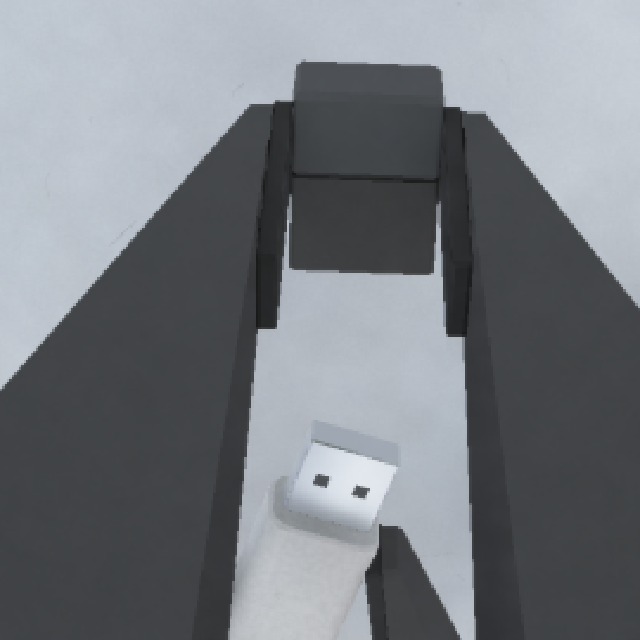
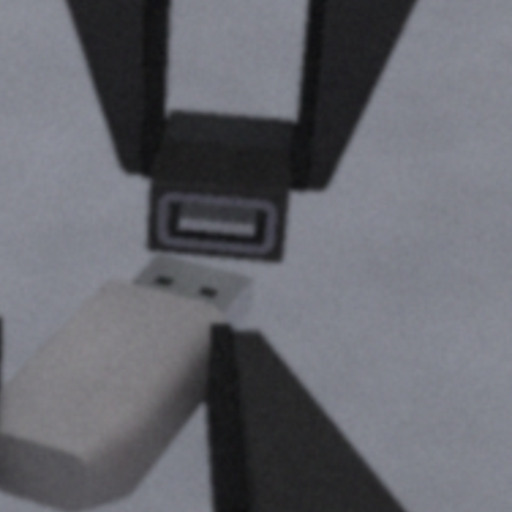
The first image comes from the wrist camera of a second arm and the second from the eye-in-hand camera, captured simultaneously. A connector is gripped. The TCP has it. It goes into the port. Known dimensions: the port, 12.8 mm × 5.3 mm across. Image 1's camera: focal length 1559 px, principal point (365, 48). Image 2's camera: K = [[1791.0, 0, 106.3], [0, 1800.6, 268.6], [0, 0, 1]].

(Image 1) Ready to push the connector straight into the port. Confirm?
Not yet. Tilt the connector's tail end 17° right, pivoting on its tip. Shift the connector 5.1 mm farther from the camera. Then guide it straight in.
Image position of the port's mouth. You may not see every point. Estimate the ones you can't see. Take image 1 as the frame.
(361, 252)
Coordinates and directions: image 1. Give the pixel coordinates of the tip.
(356, 441)
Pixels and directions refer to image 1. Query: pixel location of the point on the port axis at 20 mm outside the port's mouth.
(356, 385)
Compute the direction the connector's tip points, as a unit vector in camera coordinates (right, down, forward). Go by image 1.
[0.33, -0.86, -0.39]
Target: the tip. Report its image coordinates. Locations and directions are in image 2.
(204, 281)
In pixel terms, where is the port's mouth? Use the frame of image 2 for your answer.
(216, 223)
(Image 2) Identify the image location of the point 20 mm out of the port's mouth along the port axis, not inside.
(203, 299)
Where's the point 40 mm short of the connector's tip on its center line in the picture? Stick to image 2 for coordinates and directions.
(46, 464)
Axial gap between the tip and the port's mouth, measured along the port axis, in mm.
25.0 mm
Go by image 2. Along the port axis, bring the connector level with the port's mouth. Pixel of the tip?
(221, 187)
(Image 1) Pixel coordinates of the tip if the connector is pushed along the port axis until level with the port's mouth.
(363, 274)
